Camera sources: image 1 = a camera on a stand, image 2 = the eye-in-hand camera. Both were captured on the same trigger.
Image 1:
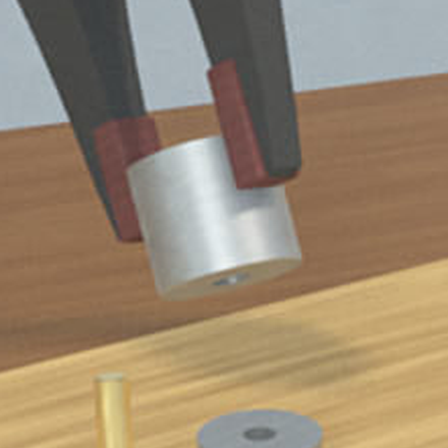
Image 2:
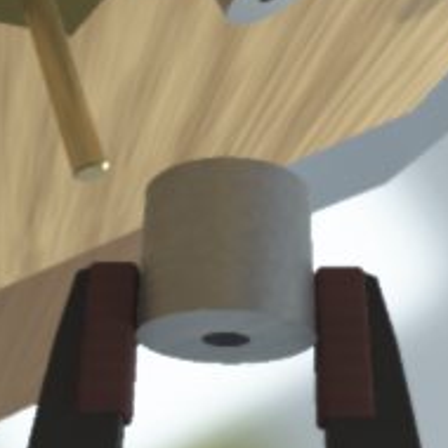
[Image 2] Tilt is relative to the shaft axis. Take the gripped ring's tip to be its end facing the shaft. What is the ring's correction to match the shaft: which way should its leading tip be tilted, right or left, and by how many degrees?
Left, 20 degrees
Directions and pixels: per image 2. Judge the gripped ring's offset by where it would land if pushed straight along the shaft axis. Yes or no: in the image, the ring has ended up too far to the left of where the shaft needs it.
No
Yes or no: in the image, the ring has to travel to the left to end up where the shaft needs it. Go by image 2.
Yes
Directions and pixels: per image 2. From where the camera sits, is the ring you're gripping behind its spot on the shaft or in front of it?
In front
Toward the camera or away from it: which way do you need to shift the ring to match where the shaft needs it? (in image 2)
Away
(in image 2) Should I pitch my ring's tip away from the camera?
No.
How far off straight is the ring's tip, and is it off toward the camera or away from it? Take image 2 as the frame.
4°, away from the camera
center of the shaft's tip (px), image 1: (111, 376)
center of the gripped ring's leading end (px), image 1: (231, 280)
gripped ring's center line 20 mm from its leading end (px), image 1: (201, 164)
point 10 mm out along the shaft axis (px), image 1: (107, 317)
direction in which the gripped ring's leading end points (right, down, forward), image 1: [0.26, 0.97, -0.04]
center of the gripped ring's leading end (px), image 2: (228, 196)
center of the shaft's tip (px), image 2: (91, 173)
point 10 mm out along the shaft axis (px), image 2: (107, 226)
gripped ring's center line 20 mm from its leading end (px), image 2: (226, 327)
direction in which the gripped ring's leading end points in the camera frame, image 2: [0.02, -0.86, 0.51]
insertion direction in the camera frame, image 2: [-0.33, -0.83, 0.45]
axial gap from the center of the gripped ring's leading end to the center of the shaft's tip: 16.3 mm
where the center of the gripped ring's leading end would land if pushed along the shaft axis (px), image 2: (193, 106)
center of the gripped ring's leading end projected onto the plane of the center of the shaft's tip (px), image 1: (236, 376)
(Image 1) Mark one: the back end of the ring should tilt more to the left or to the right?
right
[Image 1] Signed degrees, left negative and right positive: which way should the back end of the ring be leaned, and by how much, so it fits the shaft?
+11°
